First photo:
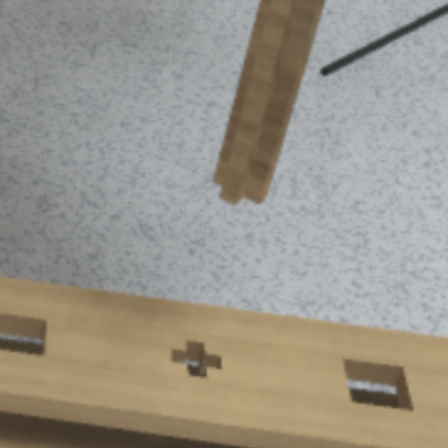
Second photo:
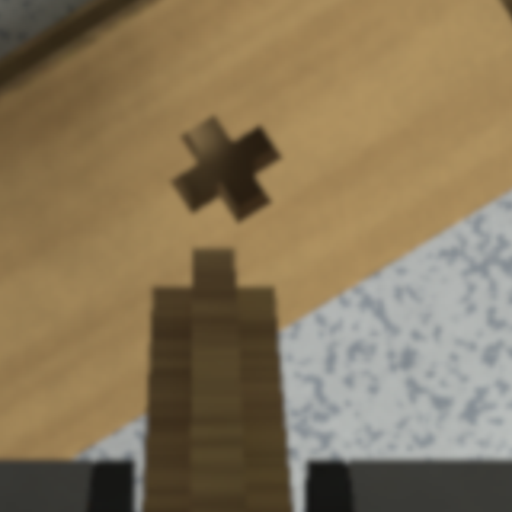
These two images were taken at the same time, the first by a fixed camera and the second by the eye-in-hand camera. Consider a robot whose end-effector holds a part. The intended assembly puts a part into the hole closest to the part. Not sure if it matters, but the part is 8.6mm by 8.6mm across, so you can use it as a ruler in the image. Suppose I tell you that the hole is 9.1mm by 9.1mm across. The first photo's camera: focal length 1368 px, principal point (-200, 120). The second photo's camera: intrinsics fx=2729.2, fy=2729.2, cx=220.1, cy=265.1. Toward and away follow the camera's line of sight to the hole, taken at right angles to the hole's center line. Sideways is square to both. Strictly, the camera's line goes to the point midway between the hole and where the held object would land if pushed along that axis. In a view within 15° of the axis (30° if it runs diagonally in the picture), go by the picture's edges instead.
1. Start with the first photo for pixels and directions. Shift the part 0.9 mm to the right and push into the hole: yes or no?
No. Tilt the part's back end 2 degrees away from the viewer, pivoting on its tip. Turn it 33 degrees anticlockwise, as seen from its back end. Then make that move, and slide it straight in.
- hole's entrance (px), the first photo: (196, 358)
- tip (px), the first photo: (239, 189)
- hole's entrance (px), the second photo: (226, 169)
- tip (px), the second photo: (213, 306)
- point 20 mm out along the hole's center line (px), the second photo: (226, 230)
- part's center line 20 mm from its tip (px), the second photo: (215, 407)
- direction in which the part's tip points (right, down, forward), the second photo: [-0.01, -0.31, 0.95]
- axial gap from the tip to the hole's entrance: 40.2 mm
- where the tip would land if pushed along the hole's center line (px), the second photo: (214, 170)
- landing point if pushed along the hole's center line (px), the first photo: (191, 356)
